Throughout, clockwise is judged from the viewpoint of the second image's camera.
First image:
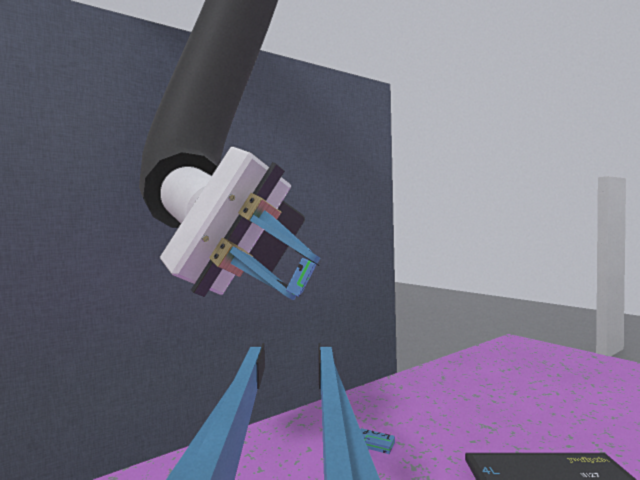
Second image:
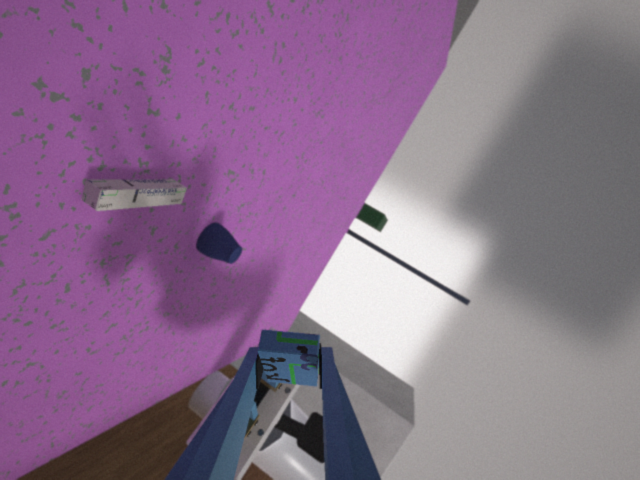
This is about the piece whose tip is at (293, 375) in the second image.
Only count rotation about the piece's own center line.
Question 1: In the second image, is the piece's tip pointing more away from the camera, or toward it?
away
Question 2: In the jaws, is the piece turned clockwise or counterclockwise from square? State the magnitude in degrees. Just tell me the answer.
clockwise, 6°
